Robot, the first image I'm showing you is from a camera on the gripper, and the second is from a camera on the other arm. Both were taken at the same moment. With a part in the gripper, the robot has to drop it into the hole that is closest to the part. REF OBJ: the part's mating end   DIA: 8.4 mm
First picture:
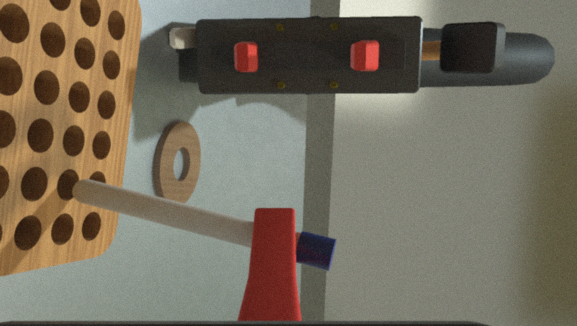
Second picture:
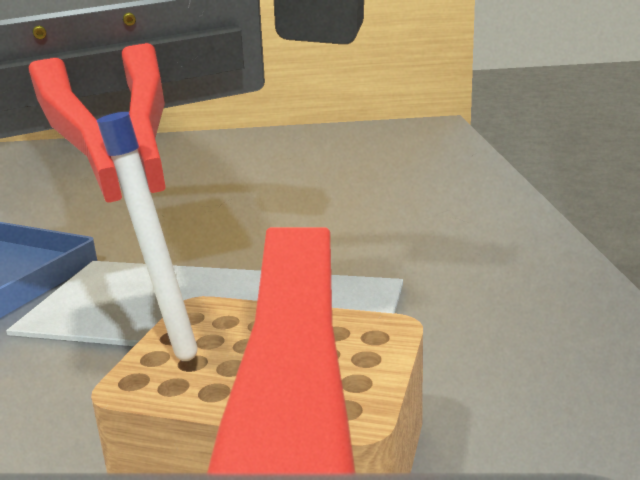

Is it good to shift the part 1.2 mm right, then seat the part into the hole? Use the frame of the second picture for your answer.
No. Tilt the part's rear end 8 degrees right, pivoting on its tip. Then make that move, and slide it straight in.
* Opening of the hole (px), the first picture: [68, 184]
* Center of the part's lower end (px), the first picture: [75, 188]
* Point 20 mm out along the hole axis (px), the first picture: [119, 191]
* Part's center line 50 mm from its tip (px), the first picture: [210, 223]
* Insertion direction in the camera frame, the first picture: [-0.96, -0.10, 0.25]
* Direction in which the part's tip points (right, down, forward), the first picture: [-0.96, -0.22, 0.19]
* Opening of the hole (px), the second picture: [192, 363]
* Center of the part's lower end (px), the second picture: [188, 358]
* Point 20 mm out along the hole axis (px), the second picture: [186, 314]
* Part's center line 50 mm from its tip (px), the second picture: [149, 234]
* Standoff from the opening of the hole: 2.3 mm
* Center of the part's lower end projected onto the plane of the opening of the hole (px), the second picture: [189, 364]
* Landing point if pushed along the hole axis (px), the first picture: [69, 187]
